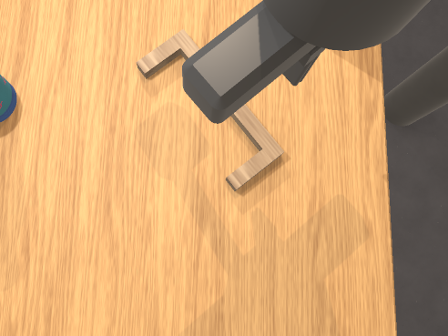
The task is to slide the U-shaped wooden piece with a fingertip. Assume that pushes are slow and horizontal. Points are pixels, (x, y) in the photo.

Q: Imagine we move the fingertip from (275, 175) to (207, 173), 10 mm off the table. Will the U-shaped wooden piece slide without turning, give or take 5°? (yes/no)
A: no
